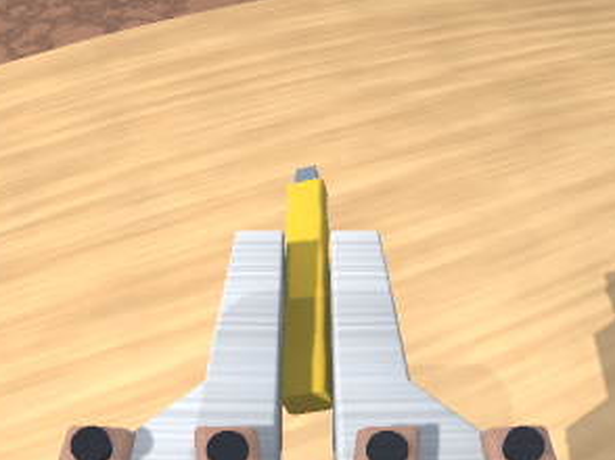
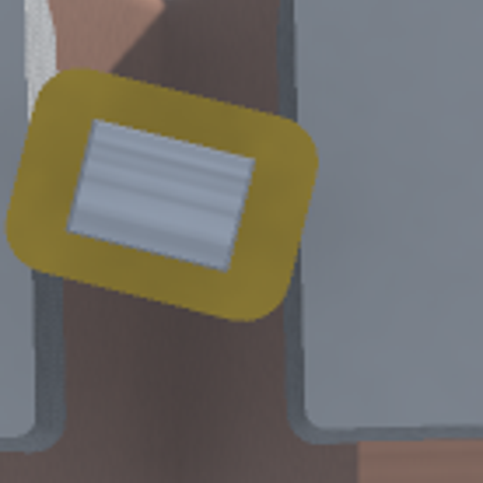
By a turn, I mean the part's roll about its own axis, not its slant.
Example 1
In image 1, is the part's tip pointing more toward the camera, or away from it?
Away

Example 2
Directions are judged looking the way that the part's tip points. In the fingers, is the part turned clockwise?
No

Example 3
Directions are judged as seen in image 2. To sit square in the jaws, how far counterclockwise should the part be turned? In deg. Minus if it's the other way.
15.6

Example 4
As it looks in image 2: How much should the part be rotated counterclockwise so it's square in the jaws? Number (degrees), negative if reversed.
15.6

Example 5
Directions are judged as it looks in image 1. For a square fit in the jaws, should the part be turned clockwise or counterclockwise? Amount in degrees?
15.6 degrees clockwise
